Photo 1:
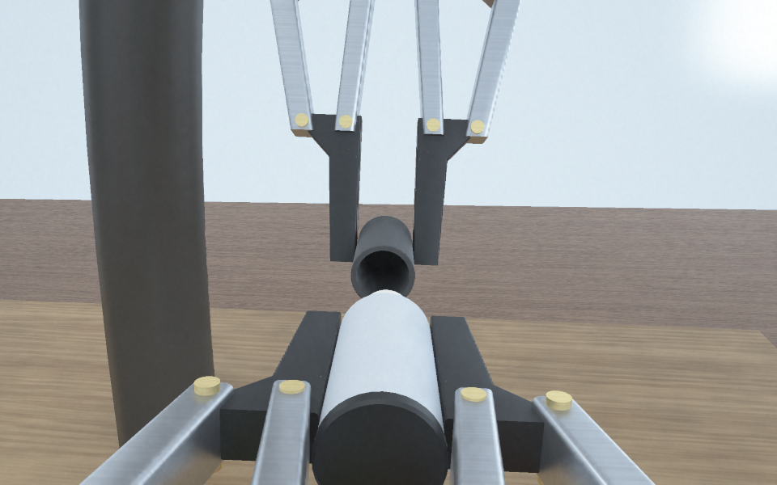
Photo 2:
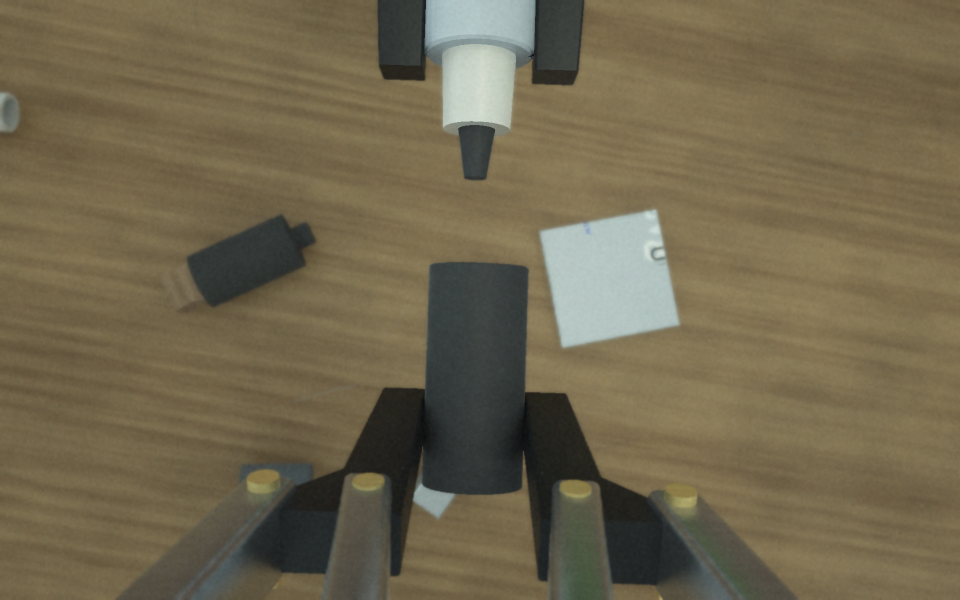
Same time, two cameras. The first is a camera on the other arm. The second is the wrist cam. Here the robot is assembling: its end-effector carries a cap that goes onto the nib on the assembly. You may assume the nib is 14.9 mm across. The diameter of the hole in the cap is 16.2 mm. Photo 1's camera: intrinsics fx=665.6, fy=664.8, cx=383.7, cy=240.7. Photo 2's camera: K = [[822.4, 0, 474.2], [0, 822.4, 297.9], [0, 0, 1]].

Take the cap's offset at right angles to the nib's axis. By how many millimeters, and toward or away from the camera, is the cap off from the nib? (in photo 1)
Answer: 1.8 mm toward the camera.
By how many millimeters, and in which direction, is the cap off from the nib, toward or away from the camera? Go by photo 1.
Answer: 1.8 mm toward the camera
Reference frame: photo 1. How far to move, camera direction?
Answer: 1.8 mm away from the camera.
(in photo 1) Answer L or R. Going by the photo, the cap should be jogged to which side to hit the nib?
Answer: R
